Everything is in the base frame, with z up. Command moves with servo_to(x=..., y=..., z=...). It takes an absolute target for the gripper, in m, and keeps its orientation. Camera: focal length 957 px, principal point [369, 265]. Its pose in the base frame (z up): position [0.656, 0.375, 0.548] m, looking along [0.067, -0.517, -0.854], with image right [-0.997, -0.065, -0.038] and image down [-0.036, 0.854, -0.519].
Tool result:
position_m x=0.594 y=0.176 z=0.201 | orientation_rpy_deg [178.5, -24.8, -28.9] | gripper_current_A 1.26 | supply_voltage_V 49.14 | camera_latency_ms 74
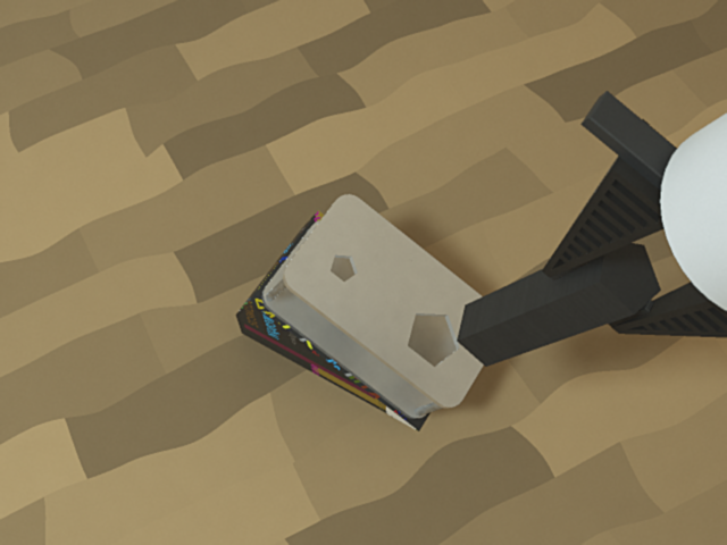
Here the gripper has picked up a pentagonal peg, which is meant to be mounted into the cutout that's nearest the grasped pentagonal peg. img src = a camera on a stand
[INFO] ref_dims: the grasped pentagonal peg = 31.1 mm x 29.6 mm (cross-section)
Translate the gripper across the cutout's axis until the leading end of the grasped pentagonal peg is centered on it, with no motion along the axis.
servo_to(x=0.584, y=0.158, z=0.201)
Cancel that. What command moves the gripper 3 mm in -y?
servo_to(x=0.594, y=0.173, z=0.201)
